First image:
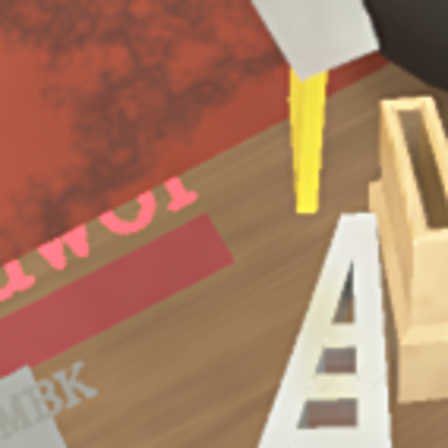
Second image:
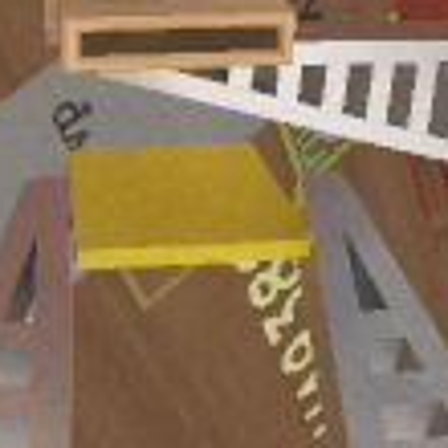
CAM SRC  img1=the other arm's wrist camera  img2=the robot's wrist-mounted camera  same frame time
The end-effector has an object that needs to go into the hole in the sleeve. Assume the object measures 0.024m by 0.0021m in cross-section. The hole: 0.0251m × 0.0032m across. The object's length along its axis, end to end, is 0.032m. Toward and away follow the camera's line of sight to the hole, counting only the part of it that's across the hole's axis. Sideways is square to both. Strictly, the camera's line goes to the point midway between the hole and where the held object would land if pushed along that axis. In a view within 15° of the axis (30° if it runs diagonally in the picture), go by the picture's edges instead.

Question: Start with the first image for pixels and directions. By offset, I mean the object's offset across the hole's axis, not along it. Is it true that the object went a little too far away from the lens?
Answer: Yes

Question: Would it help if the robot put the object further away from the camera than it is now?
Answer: No

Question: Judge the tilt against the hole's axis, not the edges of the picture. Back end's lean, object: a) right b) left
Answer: a

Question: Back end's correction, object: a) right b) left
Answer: b

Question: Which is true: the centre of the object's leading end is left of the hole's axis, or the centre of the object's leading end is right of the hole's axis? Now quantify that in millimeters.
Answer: left, 15 mm

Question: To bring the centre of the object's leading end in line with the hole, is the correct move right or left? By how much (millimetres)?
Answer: right, 15 mm

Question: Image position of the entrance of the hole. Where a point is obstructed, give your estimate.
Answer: (424, 159)

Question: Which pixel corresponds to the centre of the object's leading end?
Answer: (301, 152)

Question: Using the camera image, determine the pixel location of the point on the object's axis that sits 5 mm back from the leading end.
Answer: (303, 118)

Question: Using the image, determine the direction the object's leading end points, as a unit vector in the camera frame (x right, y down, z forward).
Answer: [-0.05, 0.89, 0.46]

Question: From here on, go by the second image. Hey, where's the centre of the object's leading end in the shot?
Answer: (158, 154)

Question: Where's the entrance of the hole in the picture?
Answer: (180, 43)

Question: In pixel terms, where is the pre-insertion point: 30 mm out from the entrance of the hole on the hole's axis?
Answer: (224, 142)

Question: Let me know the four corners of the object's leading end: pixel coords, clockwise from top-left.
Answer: (64, 149), (251, 142), (251, 158), (64, 165)

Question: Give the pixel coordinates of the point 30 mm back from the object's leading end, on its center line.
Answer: (193, 247)

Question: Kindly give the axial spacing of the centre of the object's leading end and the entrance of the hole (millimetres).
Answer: 1 mm

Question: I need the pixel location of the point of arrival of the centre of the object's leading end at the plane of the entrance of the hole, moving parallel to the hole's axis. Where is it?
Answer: (158, 152)

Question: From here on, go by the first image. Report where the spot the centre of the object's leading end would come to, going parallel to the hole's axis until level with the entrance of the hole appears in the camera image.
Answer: (301, 156)
